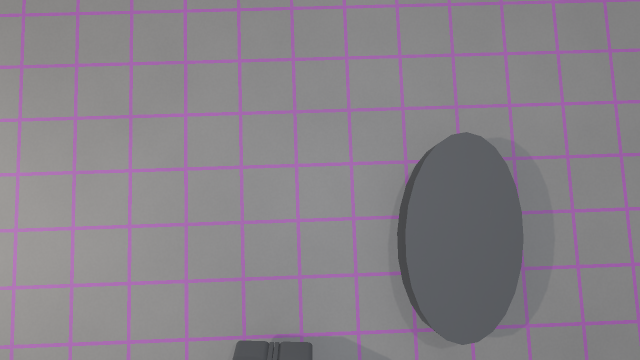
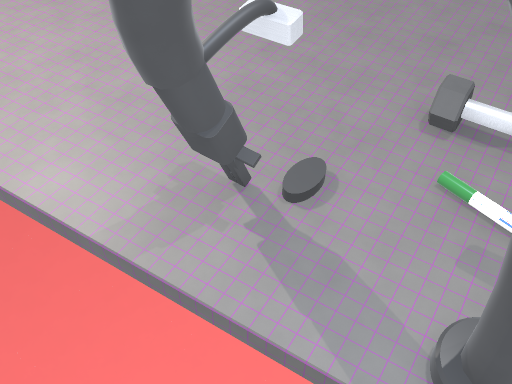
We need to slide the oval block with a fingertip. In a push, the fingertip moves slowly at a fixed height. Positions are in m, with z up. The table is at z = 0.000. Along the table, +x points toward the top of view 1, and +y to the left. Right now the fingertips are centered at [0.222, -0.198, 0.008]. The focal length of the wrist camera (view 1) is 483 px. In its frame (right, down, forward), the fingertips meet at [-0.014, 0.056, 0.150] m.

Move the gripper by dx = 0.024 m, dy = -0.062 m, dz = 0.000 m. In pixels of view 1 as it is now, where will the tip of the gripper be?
[469, 280]

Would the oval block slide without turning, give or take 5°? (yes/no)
no
